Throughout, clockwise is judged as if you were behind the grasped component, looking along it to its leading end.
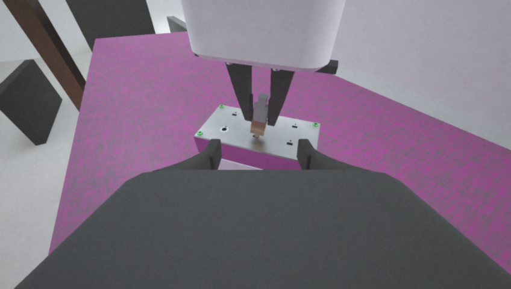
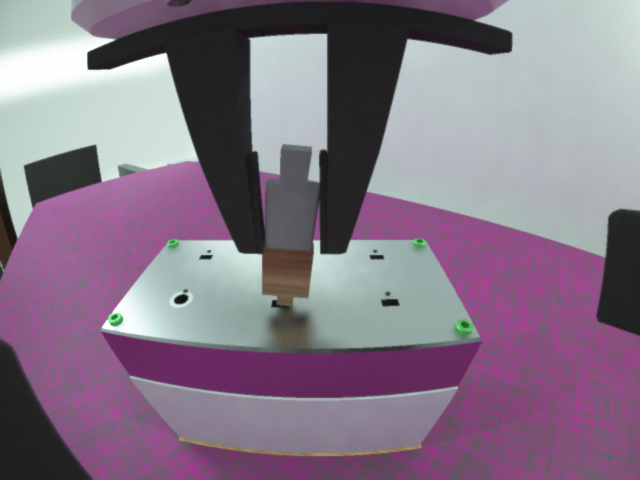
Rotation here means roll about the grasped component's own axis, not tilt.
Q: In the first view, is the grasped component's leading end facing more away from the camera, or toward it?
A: Away
